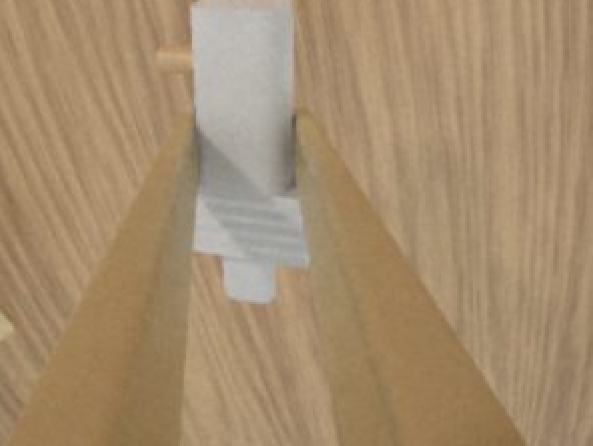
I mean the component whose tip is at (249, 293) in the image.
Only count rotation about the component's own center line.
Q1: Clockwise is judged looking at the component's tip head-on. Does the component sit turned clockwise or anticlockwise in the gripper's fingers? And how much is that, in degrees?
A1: Anticlockwise, 19°
